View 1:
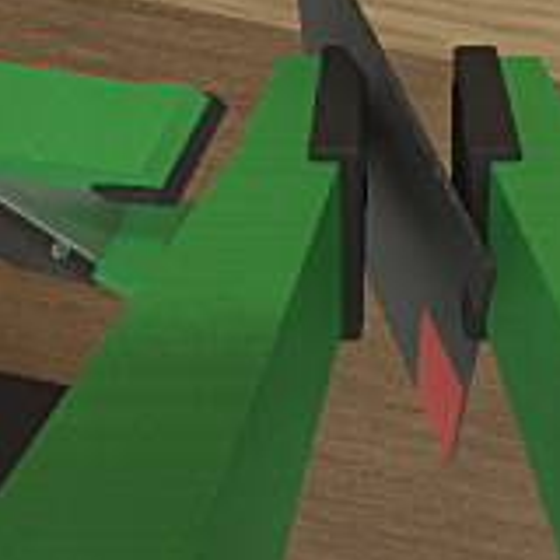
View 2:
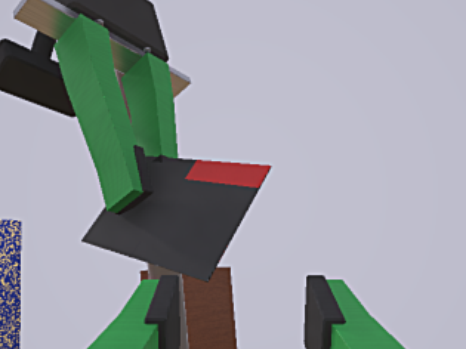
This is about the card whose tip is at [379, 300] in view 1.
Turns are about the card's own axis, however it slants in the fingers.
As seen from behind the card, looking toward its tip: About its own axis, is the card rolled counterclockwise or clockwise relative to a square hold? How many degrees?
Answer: counterclockwise, 25°
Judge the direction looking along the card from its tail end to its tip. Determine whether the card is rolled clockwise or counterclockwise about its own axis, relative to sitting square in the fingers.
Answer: counterclockwise
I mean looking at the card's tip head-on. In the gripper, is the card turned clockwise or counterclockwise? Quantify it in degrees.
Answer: clockwise, 25°
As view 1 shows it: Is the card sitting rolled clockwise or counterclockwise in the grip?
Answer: counterclockwise
